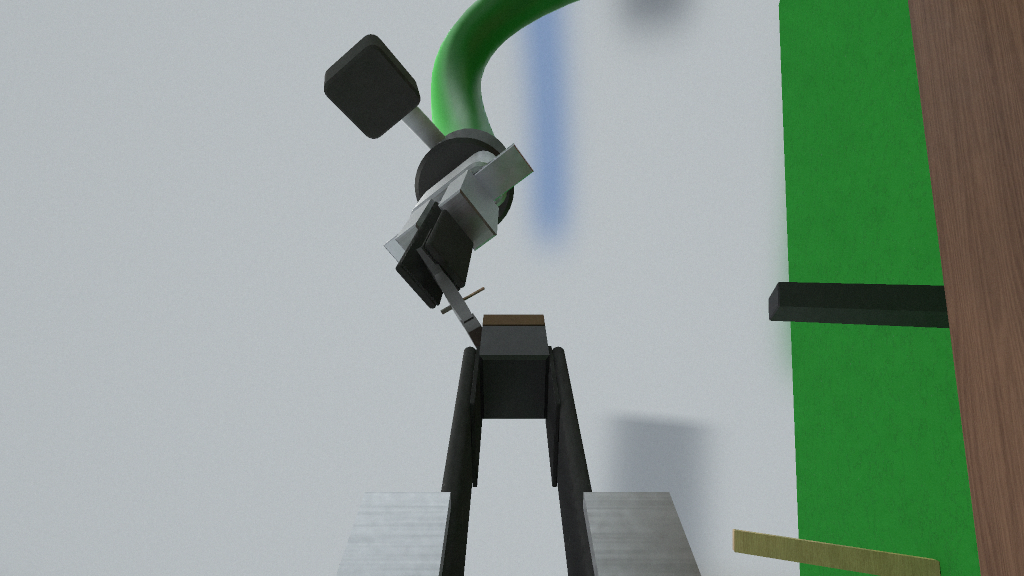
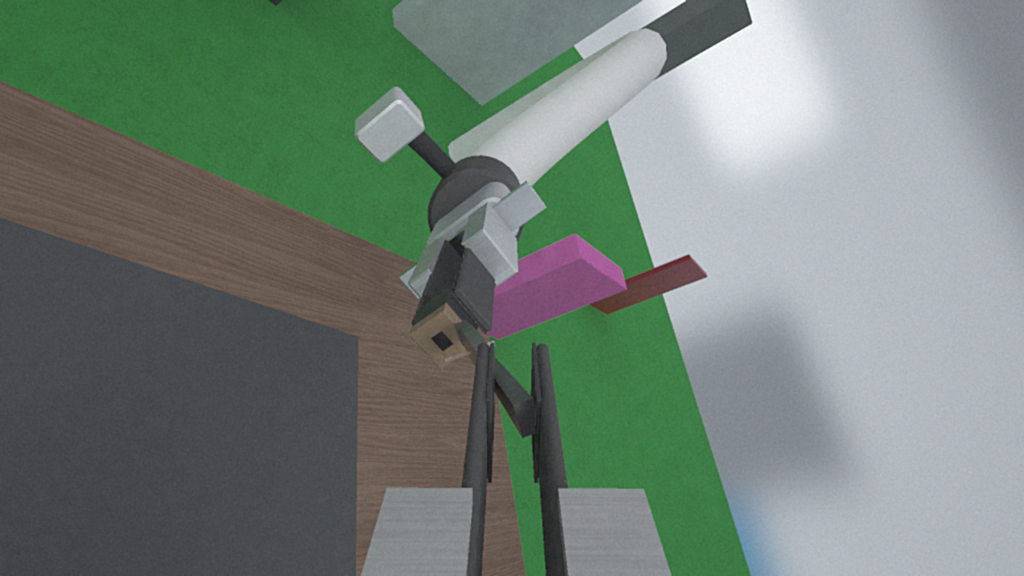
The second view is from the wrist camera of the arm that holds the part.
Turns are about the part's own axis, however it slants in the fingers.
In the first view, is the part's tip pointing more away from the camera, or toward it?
Toward

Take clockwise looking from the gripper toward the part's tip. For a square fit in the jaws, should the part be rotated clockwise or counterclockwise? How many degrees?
15° clockwise

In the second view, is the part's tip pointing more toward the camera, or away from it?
Away
